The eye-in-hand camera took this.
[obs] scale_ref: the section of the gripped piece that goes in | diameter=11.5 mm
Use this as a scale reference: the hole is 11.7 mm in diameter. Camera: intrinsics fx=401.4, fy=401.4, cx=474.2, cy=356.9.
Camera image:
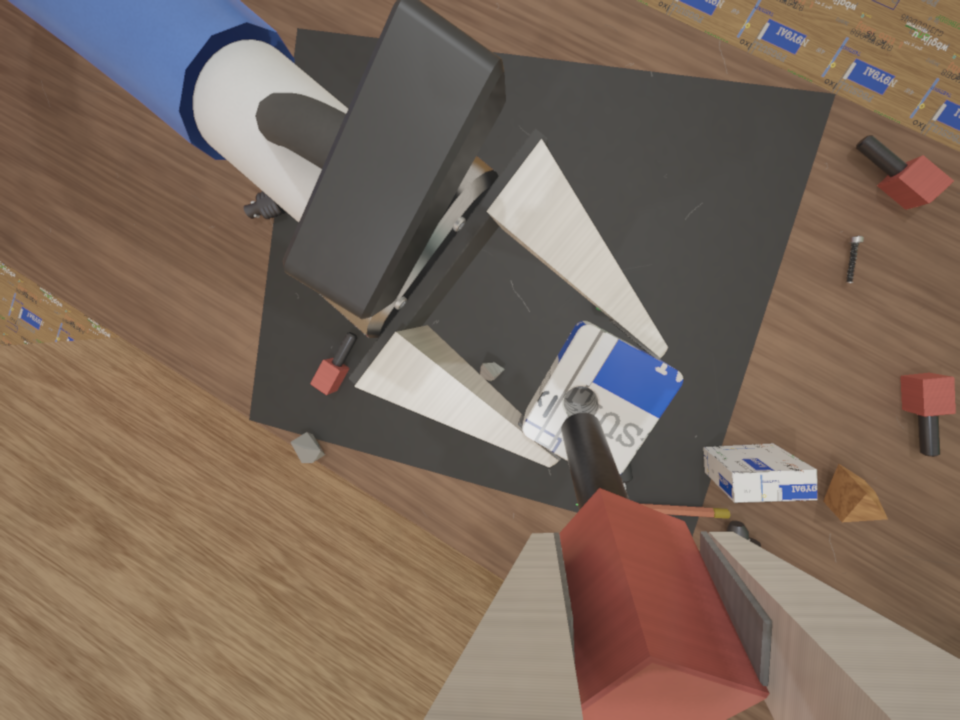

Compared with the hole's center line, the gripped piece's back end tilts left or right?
Right
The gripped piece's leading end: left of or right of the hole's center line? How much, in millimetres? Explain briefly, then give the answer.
Tip at (579, 424), hole at (581, 403)
Gap along the axis ≈ 20.6 mm
Pushed straight in, it lands at (575, 405)
Its miss has a component of 5.5 px left
Scale that way ≈ 3.01 px/mm
Offset = 5.5 / 3.01 = 1.8 mm
Answer: Left, 1.8 mm
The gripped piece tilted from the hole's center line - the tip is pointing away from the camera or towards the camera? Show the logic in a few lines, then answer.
If it were straight, the gripped piece would be seen about 19° from end-on
It's seen about 40° from end-on
Its back end leans 40 - 19 = 21° away from the camera, so its tip points towards the camera
Answer: Towards
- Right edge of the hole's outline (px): (598, 399)
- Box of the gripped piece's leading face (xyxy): [565, 413, 594, 435]
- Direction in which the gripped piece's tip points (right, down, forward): [0.04, -0.49, 0.87]
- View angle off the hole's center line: 16°
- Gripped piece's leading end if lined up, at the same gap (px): (585, 422)
